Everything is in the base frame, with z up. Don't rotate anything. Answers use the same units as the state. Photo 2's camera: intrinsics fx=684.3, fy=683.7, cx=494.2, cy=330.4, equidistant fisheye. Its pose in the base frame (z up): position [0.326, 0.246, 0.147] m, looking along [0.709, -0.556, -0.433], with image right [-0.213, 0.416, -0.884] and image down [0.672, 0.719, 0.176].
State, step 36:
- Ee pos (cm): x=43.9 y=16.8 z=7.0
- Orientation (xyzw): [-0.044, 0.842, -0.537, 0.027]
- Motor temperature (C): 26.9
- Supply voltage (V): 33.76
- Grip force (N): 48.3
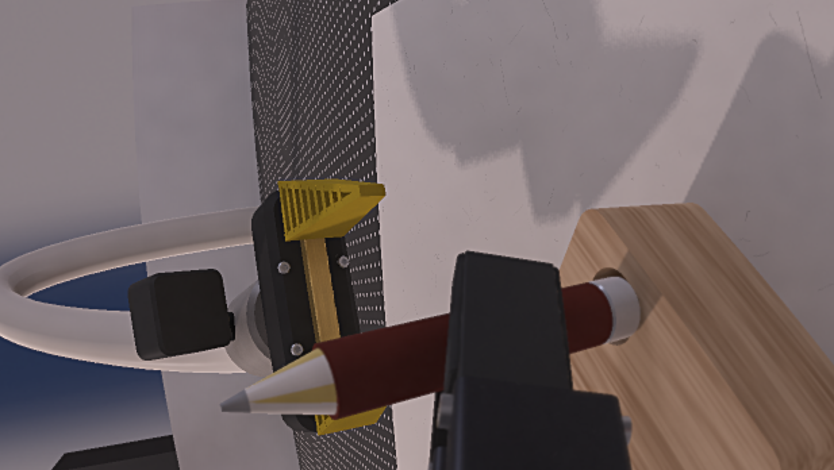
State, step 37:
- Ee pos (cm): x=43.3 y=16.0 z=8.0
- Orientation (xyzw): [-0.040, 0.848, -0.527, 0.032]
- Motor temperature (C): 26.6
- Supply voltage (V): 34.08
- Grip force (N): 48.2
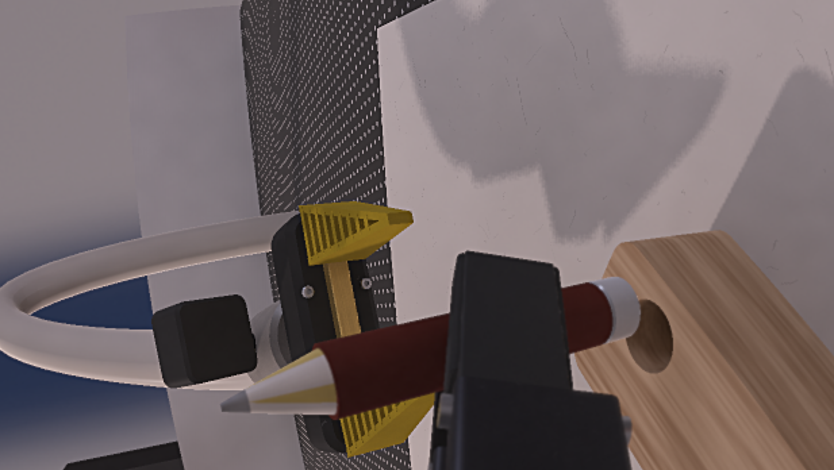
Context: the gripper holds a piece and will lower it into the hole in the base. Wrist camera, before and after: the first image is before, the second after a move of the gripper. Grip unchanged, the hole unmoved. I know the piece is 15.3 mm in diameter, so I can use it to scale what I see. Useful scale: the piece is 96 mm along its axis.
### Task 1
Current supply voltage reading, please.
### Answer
34.08 V
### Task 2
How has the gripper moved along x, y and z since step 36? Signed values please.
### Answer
x=-0.6 y=-0.8 z=1.0
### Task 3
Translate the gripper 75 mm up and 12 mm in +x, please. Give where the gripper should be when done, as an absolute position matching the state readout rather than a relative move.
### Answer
x=44.5 y=16.0 z=15.5
